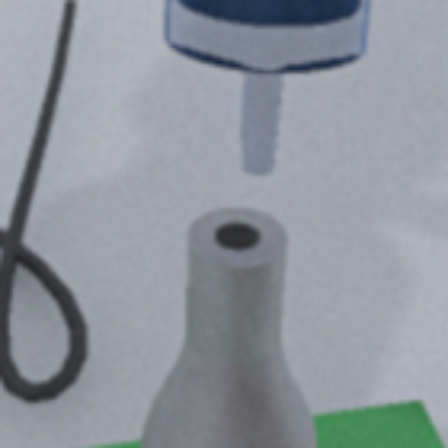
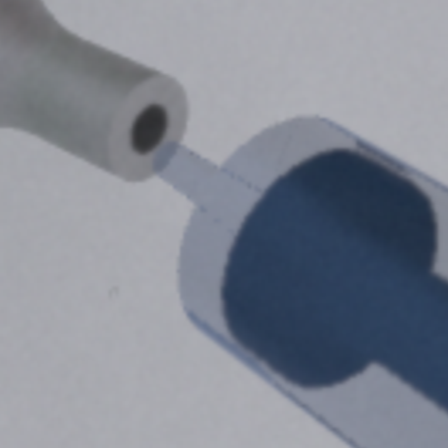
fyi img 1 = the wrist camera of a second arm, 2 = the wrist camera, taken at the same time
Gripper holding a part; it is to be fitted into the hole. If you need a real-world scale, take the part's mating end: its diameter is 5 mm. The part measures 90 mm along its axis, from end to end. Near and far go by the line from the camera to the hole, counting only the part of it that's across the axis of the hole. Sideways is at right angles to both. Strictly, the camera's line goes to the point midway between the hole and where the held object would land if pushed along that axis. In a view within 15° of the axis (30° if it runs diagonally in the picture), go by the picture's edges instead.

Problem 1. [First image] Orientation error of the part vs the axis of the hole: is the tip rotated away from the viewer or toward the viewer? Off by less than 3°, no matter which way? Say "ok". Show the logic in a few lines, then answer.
If it were straight, the part would be seen about 57° from end-on
It's seen about 65° from end-on
Its rear end leans 65 - 57 = 8° away from the viewer, so its tip points toward the viewer
Answer: Toward
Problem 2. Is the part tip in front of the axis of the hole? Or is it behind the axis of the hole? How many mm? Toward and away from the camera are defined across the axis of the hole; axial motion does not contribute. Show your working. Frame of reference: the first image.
The first image: tip at [257, 168], hole at [237, 236]
The second image: tip at [167, 158], hole at [149, 129]
Let g be the gap along the axis, d the offset away from the first image's camera, and s the offset to the right in the first image
s ≈ 2.1 mm
In the first image it looks 8.3 mm out along the axis: 0.8 g + 0.59 d - 0.01 s = 8.3
In the second image it looks 3.0 mm out along the axis: 0.78 g - 0.39 d - 0.49 s = 3.0
Solving: g = 7.3 mm, d = 4.2 mm
Answer: 4.2 mm behind
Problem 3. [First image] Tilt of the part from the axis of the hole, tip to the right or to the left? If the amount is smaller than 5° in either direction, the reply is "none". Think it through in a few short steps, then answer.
Tip at [257, 168]
10 mm back along its center line: [262, 92]
If it were straight, that would be at [261, 97]
The difference has a component of 1.0 px to the right
At about 8.44 px/mm, that's 1.0 / 8.44 = 0.1 mm
Its rear end leans asin(0.1 / 10) = 1° that way, so its tip points to the left
Answer: none
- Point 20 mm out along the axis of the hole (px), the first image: [243, 93]
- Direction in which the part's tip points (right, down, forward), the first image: [-0.05, 0.93, 0.37]
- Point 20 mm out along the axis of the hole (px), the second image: [291, 195]
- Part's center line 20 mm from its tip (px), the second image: [298, 245]
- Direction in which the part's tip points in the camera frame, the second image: [-0.59, -0.31, 0.75]
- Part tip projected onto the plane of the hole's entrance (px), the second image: [118, 135]
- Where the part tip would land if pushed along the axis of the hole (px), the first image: [255, 216]
